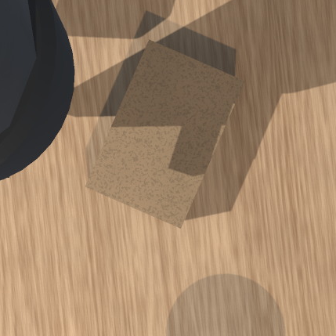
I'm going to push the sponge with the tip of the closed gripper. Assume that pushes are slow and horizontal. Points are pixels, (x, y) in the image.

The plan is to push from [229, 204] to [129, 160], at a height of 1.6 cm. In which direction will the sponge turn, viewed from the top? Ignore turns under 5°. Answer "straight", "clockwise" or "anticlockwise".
clockwise
